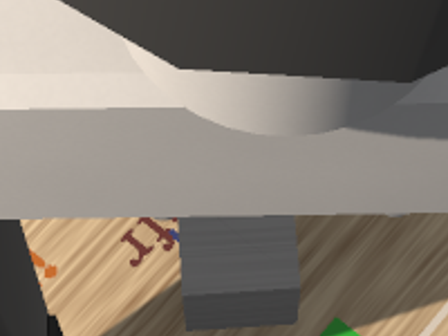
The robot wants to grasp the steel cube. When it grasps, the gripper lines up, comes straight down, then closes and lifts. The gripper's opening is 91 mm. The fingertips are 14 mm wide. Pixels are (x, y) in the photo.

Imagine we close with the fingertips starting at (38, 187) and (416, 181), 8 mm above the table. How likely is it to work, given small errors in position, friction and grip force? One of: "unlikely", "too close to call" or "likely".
too close to call
